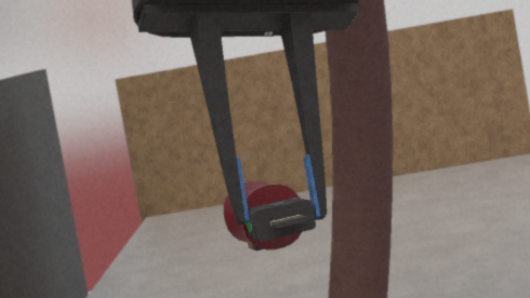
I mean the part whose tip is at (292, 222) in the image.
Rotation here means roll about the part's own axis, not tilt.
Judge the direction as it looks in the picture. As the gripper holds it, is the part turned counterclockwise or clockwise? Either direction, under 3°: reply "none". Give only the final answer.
counterclockwise
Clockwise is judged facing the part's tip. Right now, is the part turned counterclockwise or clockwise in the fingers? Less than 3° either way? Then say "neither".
counterclockwise
